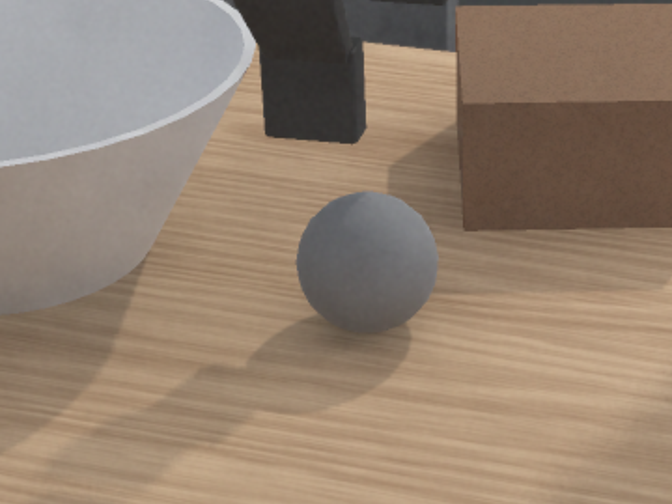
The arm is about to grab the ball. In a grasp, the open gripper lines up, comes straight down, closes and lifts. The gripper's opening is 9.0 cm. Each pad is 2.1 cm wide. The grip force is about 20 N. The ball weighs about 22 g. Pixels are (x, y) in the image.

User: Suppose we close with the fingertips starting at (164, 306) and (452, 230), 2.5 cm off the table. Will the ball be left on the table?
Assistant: No
